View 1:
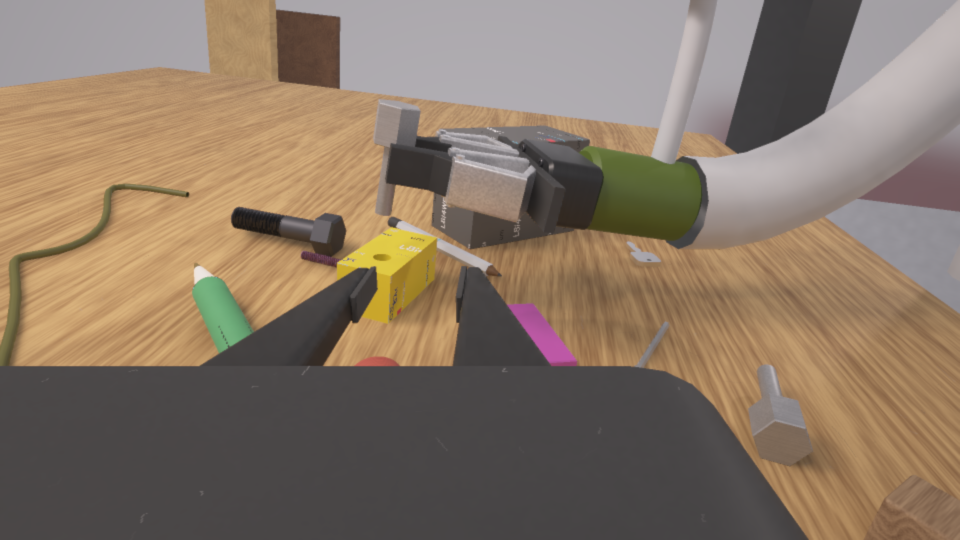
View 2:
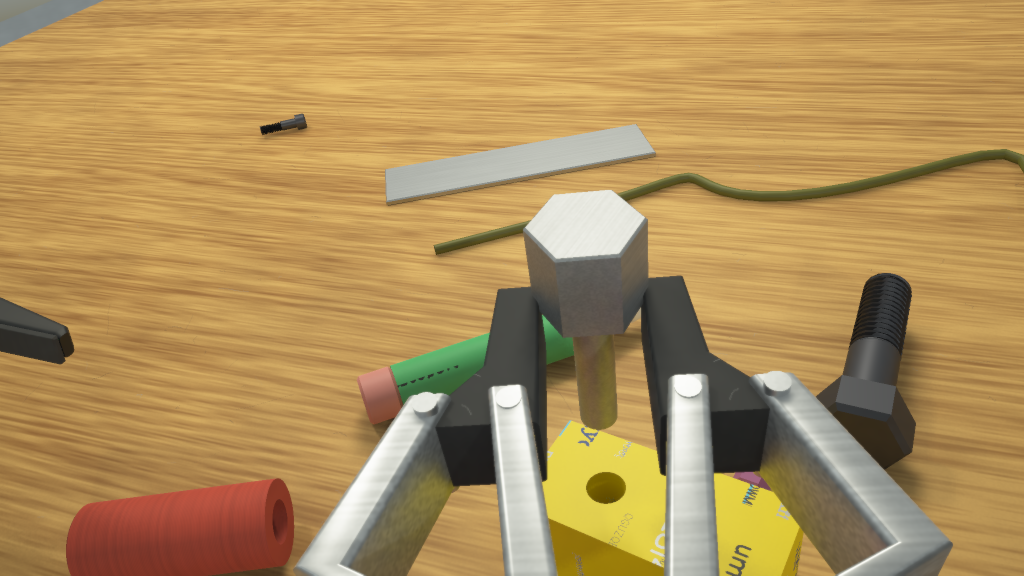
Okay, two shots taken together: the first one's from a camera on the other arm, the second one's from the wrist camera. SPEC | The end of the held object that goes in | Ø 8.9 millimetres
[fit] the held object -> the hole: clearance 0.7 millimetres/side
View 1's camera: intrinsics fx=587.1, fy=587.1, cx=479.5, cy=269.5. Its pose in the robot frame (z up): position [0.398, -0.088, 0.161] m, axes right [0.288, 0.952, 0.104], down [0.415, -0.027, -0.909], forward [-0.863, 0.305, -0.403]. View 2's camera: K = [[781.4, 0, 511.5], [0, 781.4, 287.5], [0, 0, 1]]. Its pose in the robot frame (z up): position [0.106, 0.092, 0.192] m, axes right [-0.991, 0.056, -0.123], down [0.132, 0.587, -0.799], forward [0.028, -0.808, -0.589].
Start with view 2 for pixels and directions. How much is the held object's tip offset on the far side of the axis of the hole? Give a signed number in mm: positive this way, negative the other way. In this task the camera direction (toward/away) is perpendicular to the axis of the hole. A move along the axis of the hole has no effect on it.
0
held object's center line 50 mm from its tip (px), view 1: (397, 120)
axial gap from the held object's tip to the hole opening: 26 mm
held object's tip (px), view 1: (383, 213)
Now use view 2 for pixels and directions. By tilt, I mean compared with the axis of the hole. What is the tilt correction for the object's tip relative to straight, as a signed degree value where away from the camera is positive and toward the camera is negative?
-6°
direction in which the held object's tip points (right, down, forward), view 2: [0.12, 0.73, 0.67]
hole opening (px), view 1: (382, 257)
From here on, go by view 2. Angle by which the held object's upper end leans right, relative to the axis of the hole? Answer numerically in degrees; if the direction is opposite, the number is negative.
0
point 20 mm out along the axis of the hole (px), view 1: (383, 223)
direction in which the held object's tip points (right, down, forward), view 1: [-0.21, 0.91, 0.37]
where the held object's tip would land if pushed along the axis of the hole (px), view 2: (604, 486)
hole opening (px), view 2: (606, 487)
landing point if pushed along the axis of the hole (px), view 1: (381, 257)
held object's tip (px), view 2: (598, 414)
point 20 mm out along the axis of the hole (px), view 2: (601, 434)
